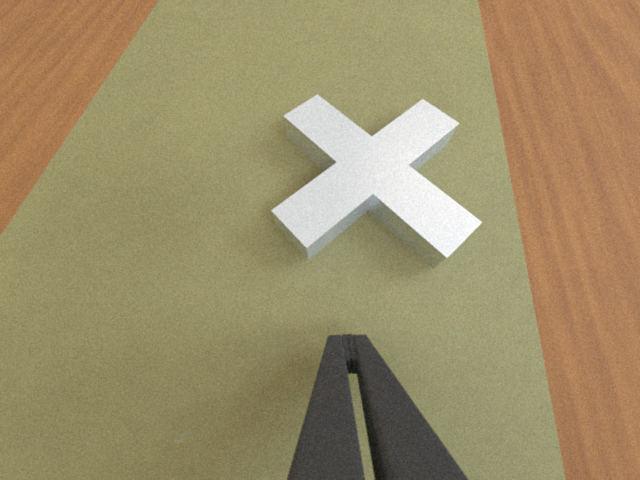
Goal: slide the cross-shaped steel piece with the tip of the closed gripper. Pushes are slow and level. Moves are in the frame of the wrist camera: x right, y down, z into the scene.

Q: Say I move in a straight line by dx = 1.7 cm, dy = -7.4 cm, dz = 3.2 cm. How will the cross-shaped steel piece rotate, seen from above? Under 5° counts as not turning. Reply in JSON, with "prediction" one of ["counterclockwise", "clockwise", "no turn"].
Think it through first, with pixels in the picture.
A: The push goes from (346, 340) to (372, 180).
In the picture, it goes mostly up.
The center of mass is at (369, 173).
The push's line passes through the center of mass.
Pushing up, through the center of mass, slides it with almost no turn.
Answer: {"prediction": "no turn"}
